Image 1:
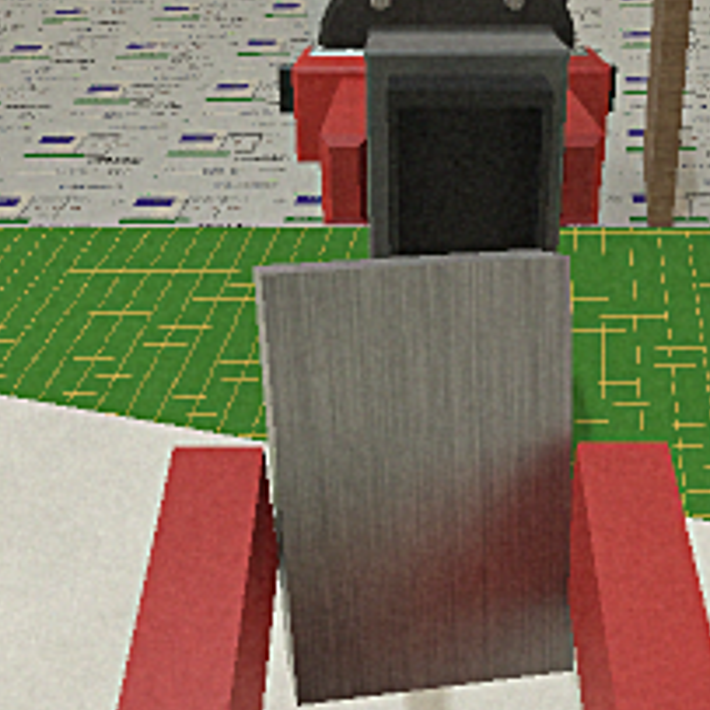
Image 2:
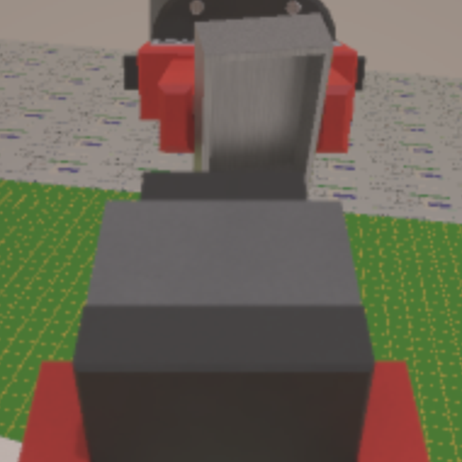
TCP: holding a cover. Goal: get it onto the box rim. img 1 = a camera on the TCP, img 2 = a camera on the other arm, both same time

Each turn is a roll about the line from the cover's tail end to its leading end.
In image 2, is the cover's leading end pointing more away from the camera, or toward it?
Toward
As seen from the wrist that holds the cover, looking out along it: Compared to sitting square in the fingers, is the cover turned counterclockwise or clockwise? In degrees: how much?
2° counterclockwise
